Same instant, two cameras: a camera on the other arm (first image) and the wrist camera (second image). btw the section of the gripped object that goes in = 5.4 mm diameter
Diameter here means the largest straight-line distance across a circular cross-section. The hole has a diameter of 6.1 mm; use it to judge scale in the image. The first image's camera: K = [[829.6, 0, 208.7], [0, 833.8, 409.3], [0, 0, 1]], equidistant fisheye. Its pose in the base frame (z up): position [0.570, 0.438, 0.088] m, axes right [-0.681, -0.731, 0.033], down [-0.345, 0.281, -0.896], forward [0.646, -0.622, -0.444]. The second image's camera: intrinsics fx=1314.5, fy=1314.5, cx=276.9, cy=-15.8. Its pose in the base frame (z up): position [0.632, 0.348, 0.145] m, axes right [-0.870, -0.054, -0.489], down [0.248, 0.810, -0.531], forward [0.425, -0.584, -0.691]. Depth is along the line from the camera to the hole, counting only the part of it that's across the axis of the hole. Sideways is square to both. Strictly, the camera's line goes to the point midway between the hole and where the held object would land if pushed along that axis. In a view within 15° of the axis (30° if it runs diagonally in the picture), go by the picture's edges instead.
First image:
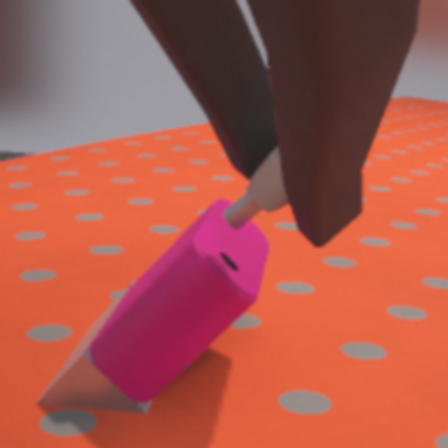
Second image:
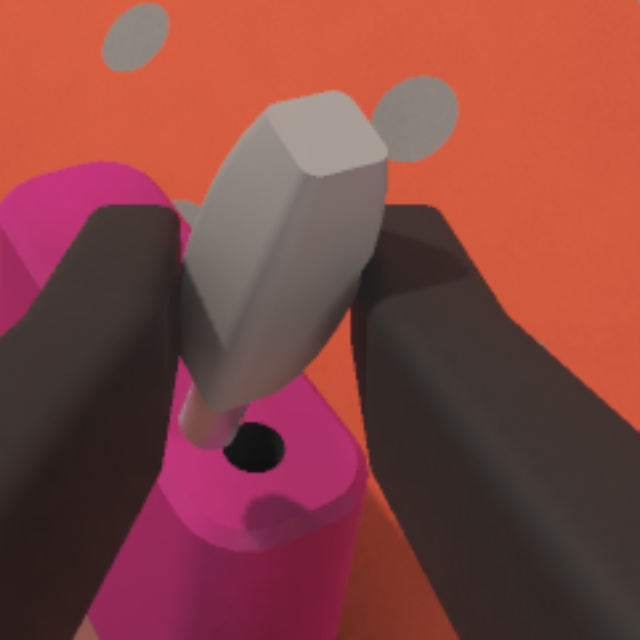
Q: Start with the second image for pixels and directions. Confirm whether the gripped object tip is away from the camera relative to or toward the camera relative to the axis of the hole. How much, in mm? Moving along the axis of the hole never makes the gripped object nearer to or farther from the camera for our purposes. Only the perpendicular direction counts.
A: toward, 4.9 mm
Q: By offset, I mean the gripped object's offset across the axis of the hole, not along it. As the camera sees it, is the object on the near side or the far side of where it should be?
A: the near side
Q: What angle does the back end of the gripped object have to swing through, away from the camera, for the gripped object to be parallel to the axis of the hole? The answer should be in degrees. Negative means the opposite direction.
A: 9
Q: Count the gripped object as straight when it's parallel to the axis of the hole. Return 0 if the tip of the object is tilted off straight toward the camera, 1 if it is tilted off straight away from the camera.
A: 1
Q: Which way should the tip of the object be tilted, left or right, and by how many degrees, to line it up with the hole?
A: Right, 9 degrees
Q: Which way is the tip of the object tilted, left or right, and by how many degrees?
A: Left, 9 degrees
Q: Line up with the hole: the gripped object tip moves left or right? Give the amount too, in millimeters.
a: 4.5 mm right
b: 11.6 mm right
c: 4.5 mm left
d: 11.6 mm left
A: a
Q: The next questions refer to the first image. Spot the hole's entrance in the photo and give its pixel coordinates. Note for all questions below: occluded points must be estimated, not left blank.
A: [229, 261]
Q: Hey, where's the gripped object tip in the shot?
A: [231, 220]
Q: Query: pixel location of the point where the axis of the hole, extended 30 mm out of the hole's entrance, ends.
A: [324, 170]
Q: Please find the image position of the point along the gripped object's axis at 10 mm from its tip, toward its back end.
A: [263, 193]
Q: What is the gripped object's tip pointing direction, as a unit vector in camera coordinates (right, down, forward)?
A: [-0.67, 0.47, 0.58]
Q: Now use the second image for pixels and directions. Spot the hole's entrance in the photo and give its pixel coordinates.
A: [253, 447]
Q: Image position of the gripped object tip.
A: [207, 424]
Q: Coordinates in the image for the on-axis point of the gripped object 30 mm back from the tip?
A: [294, 211]
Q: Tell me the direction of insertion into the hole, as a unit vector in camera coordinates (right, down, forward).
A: [-0.10, 0.87, 0.48]
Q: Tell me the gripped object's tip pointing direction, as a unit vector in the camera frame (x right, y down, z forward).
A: [-0.25, 0.75, 0.61]
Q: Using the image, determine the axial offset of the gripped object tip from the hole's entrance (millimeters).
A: 7.5 mm
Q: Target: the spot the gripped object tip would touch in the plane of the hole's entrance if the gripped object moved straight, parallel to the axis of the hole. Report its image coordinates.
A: [201, 481]
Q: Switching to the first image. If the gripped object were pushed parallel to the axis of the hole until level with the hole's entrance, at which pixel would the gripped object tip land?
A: [208, 243]
